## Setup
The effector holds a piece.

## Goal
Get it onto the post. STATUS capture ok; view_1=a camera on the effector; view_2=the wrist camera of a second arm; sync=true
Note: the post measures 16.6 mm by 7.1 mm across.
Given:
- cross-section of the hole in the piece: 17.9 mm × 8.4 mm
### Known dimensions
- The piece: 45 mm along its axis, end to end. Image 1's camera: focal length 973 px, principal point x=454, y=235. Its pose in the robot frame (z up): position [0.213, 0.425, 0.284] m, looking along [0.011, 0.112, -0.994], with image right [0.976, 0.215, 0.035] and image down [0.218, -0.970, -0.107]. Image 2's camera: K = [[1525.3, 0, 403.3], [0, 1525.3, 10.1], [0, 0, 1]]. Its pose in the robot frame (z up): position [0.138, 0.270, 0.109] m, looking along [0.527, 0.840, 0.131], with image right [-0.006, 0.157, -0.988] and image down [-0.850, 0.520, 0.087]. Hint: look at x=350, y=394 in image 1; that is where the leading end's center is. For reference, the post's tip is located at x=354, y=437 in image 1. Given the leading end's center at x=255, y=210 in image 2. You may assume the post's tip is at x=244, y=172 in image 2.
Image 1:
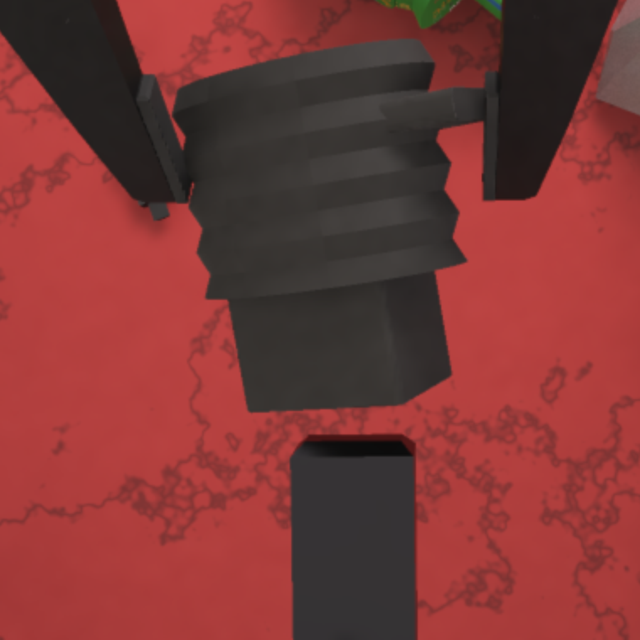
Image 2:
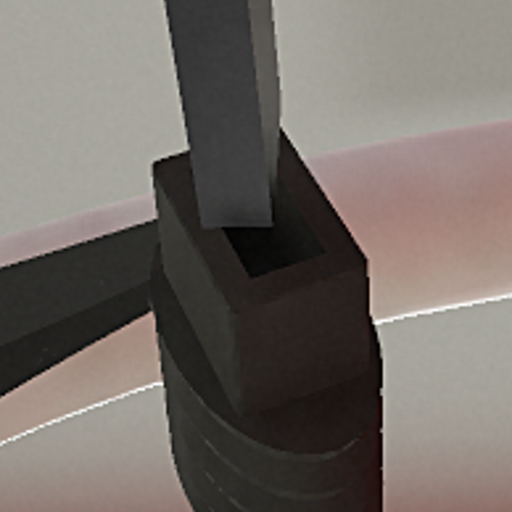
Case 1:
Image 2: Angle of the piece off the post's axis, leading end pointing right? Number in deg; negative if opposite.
2

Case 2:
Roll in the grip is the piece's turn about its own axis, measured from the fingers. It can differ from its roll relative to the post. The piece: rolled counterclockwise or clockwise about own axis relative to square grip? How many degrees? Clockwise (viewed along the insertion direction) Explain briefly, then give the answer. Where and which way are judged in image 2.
Across its leading end, its midline runs from x=186, y=233 to x=322, y=188
Square in the fingers, that would run from x=182, y=210 to x=329, y=210
So it's rolled about 26° clockwise
Final answer: 26° clockwise

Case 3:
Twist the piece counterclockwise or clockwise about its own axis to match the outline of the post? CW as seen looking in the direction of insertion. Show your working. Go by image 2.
Across its leading end, its midline runs from x=186, y=233 to x=322, y=188
Matched to the post, that would run from x=182, y=210 to x=329, y=210
So it's rolled about 26° clockwise
Final answer: counterclockwise

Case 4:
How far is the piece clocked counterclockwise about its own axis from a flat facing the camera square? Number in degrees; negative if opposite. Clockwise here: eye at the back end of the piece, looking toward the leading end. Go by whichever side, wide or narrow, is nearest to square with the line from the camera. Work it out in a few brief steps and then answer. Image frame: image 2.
Across its leading end, its midline runs from x=186, y=233 to x=322, y=188
Square to the camera, that would run from x=182, y=216 to x=328, y=204
So it's rolled about 19° clockwise
Final answer: -19

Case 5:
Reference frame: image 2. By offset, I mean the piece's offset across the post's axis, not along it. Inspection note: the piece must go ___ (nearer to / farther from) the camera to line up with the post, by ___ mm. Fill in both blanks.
Farther from, 0.6 mm

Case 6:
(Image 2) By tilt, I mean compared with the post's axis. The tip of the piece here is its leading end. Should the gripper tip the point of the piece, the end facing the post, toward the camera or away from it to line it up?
Toward the camera

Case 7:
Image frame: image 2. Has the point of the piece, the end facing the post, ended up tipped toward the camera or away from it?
Away from it

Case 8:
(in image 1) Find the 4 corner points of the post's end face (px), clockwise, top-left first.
x=308, y=434, x=402, y=433, x=401, y=440, x=304, y=440

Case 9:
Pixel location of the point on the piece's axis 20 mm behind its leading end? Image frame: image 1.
x=326, y=252

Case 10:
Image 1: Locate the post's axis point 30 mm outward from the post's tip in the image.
x=351, y=219

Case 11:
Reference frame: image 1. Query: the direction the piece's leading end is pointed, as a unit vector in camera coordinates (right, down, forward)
[0.16, 0.99, 0.06]

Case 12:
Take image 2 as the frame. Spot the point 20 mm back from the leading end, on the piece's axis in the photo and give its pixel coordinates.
x=264, y=338

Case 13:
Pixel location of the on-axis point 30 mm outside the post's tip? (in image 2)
x=265, y=333

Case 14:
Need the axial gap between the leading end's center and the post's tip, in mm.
5.8

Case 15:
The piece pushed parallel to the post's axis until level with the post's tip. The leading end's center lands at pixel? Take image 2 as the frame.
x=251, y=176

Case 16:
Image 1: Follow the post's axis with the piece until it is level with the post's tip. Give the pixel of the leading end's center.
x=351, y=435
